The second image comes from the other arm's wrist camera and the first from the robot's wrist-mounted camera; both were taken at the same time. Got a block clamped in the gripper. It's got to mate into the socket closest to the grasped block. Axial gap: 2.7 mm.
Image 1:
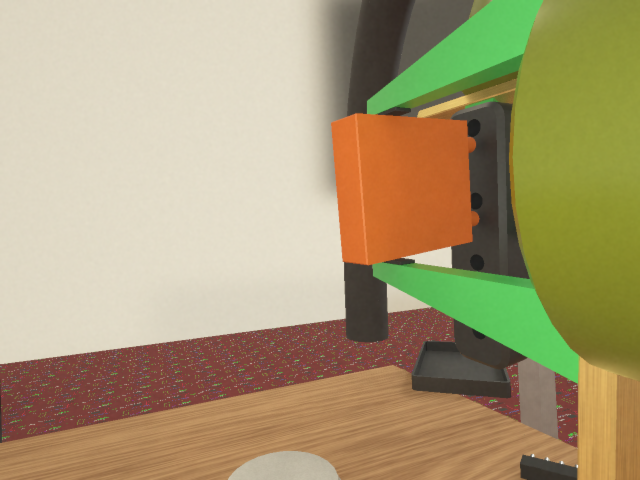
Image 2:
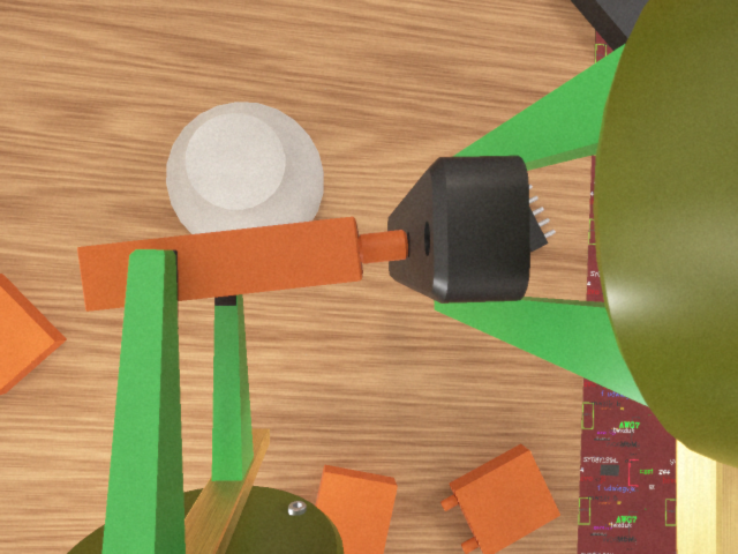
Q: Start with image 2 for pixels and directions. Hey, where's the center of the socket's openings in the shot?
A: [416, 242]
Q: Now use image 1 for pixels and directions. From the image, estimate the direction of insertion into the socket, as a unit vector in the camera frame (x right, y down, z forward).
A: [0.86, -0.10, 0.49]
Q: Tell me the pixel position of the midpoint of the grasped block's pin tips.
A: [471, 182]
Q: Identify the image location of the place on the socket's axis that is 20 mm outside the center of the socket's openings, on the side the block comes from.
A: [437, 165]
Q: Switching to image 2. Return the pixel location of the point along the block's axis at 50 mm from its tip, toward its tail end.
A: [187, 270]
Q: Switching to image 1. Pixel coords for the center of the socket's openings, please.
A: [474, 164]
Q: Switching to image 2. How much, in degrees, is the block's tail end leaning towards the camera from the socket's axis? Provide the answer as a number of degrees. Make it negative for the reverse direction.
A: -1
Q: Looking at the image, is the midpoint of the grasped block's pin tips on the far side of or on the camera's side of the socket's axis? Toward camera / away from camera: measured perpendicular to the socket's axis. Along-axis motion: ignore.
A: Far side
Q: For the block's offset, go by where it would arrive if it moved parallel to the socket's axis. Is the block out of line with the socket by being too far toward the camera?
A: No
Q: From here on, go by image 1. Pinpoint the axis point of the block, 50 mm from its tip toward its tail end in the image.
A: [376, 190]
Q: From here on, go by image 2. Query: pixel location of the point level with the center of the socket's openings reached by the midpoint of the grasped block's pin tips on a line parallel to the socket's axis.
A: [412, 245]
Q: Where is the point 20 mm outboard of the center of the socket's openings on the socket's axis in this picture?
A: [324, 244]
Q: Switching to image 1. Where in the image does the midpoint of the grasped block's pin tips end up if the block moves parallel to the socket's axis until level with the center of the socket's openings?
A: [476, 182]
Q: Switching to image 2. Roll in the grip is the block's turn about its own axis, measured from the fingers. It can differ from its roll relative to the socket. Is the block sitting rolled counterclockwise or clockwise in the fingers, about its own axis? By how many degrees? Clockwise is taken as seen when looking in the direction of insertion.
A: 0°
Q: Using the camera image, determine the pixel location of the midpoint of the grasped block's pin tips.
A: [401, 246]
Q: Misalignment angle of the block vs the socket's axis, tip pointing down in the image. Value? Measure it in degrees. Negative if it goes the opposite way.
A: -5
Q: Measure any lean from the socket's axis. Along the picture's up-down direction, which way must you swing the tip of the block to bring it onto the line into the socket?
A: Downward
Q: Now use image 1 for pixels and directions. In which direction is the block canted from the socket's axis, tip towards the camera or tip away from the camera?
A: Away
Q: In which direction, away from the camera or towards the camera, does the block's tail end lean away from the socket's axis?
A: Towards
